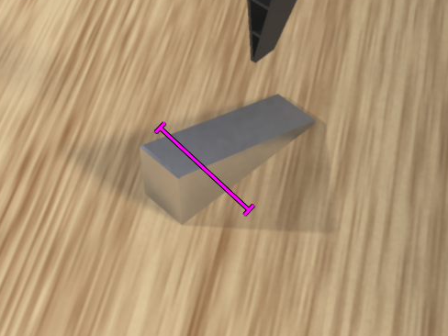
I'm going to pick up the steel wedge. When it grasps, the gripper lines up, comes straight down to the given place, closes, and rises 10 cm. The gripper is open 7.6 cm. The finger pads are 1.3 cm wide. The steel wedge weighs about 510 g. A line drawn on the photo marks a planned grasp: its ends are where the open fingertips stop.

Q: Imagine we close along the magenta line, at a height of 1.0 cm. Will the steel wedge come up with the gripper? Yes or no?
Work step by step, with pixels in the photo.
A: Open fingertips: (160, 127) and (248, 210)
Way in: clear.
The fingers overlap it by 2.1 cm from their tips.
Width at the pads: 3.0 cm
Once gripped, the pads press on it head-on.
Weight: about 510 g
Center of mass: (212, 156), 0.8 cm horizontally from the middle of where it's gripped
The pads can hold that.
Answer: Yes
